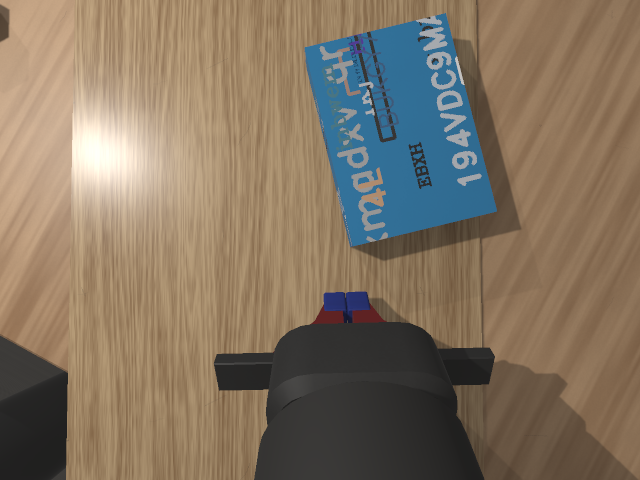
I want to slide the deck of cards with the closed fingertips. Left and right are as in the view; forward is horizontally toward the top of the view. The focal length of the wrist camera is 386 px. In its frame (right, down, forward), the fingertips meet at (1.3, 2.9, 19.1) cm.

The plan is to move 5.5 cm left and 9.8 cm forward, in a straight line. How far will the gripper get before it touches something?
All the way

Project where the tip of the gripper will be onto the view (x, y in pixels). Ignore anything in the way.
(236, 104)
